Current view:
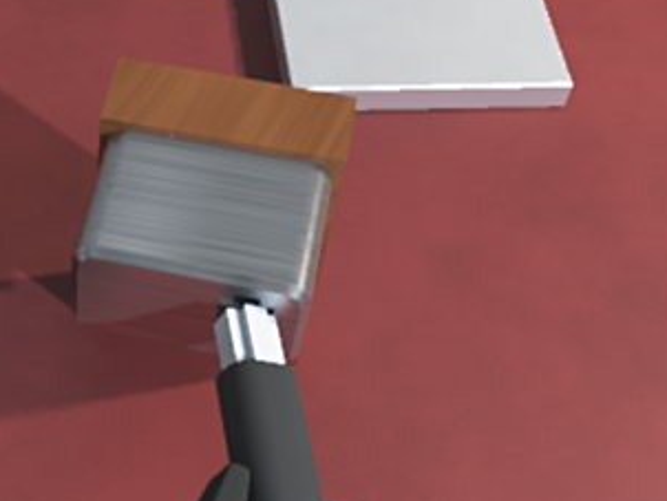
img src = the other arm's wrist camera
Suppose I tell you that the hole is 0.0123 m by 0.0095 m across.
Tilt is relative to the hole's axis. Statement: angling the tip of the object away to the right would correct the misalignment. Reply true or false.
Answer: true

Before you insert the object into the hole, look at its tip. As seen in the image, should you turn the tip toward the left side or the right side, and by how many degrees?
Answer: The right side, 18 degrees

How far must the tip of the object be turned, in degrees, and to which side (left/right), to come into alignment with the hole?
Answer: 18 degrees, right

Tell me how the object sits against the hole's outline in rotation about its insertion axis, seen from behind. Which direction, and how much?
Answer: Clockwise, 21 degrees

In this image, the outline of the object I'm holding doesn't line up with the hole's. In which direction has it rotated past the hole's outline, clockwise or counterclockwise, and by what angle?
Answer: Clockwise, 21°.

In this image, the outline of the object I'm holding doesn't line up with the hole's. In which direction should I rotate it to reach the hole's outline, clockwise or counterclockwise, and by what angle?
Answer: Counterclockwise, 21°.
